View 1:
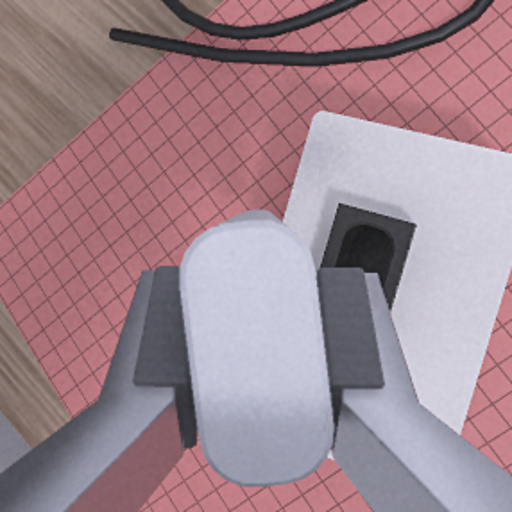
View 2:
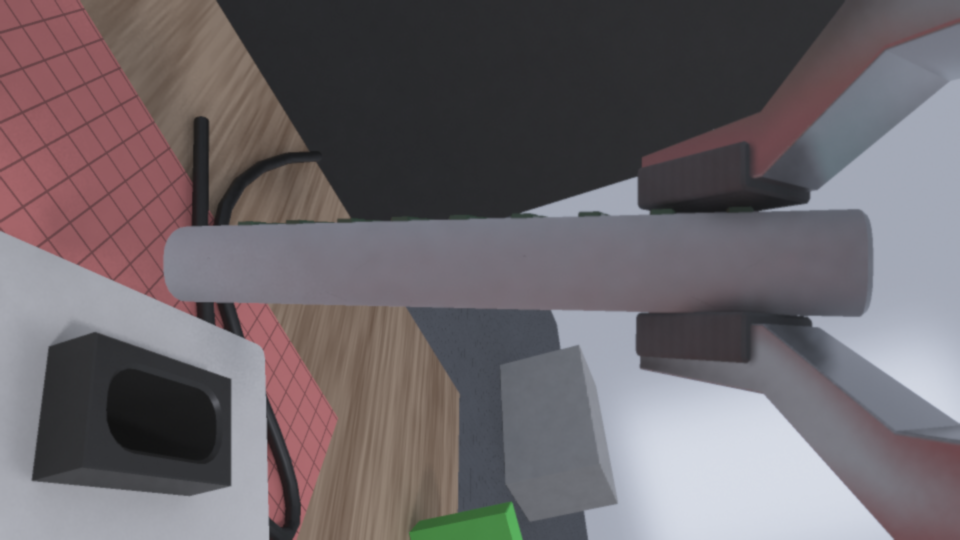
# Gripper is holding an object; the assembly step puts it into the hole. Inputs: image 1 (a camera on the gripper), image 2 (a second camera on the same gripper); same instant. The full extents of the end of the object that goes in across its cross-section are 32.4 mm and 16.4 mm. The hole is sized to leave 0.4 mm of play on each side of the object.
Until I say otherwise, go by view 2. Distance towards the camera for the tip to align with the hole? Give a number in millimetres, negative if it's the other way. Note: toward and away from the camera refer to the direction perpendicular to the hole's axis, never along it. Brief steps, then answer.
Tip at (215, 263), hole at (170, 415)
Gap along the axis ≈ 14.6 mm
Pushed straight in, it lands at (163, 280)
Its miss has a component of 33.6 px away from the camera
Scale that way ≈ 3.01 px/mm
Offset = 33.6 / 3.01 = 11.2 mm
=> 11.2
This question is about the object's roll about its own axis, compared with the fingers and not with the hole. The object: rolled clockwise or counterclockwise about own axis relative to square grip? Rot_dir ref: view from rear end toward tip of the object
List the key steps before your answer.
Across its tip, its midline runs from (215, 231) to (216, 295)
Square in the fingers, that would run from (218, 232) to (213, 295)
So it's rolled about 7° counterclockwise
=> Counterclockwise
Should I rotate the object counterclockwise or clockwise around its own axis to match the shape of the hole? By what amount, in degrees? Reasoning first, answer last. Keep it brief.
Across its tip, its midline runs from (215, 231) to (216, 295)
Matched to the hole, that would run from (223, 234) to (207, 293)
So it's rolled about 23° counterclockwise
=> 23 deg clockwise
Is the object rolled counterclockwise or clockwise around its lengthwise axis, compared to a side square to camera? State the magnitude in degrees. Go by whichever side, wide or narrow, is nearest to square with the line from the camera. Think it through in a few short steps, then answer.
Across its tip, its midline runs from (215, 231) to (216, 295)
Square to the camera, that would run from (215, 231) to (215, 295)
So it's rolled about 1° counterclockwise
=> 1 deg counterclockwise
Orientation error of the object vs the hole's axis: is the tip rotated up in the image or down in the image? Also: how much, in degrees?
15 deg up
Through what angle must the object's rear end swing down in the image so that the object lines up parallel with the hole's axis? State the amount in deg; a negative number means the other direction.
-15
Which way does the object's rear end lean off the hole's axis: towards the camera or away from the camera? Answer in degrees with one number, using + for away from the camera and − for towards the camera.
-8
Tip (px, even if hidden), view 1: (258, 257)
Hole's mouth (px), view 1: (358, 272)
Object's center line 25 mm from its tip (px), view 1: (258, 264)
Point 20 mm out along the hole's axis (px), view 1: (350, 274)
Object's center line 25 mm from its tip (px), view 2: (307, 263)
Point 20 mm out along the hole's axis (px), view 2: (247, 394)
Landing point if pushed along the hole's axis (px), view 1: (270, 257)
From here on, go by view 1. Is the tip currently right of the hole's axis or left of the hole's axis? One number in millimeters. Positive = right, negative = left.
-31.7
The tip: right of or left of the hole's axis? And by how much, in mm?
31.7 mm left
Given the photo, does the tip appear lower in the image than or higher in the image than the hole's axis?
Higher
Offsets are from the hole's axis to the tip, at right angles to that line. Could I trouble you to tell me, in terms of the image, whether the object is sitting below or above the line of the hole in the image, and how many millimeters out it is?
Above, 5.3 mm
